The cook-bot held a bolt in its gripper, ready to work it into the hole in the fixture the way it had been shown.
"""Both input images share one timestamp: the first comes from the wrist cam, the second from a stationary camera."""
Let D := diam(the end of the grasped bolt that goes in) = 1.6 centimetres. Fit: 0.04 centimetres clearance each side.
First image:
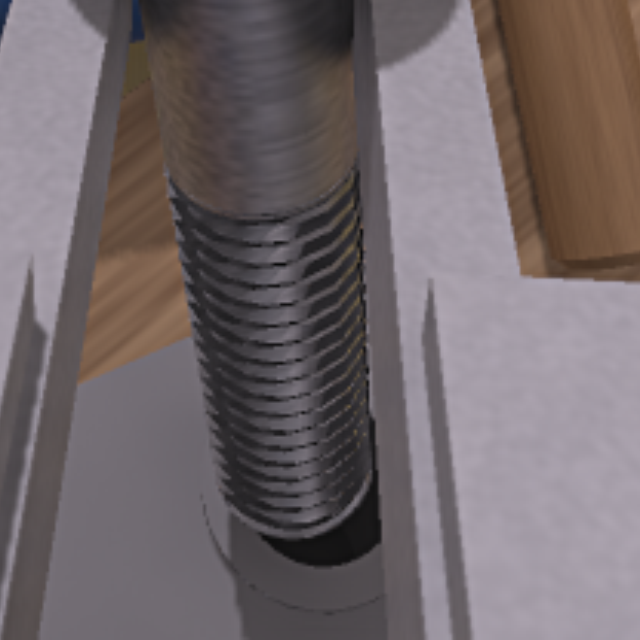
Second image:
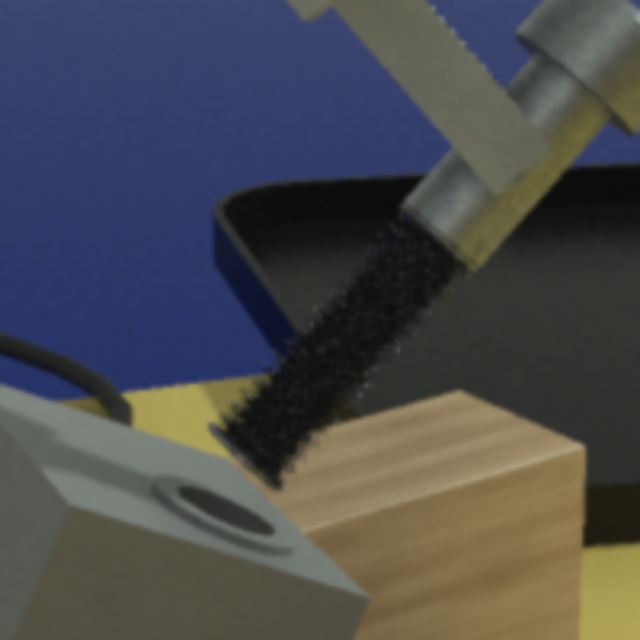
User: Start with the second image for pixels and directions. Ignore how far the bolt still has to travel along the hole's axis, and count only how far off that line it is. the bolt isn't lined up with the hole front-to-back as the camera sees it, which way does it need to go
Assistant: forward, toward the camera
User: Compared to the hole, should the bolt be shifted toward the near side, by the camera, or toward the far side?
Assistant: Toward the near side, 3.2 mm.
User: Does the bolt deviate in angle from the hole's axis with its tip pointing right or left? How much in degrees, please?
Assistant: 18 deg left
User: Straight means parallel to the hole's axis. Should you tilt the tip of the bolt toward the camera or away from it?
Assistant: away
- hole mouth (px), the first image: (320, 478)
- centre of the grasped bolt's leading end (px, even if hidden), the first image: (293, 466)
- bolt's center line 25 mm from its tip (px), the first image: (277, 311)
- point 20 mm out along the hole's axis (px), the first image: (335, 431)
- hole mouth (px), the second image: (226, 510)
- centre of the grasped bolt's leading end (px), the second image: (242, 460)
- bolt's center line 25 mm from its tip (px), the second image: (347, 341)
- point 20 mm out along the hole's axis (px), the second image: (275, 394)
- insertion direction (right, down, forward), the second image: [-0.39, 0.92, 0.06]
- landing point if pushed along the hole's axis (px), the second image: (223, 504)
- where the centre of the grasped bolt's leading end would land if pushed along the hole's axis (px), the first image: (289, 482)
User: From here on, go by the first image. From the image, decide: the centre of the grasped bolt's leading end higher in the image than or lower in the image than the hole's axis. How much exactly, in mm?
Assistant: 0.4 mm lower
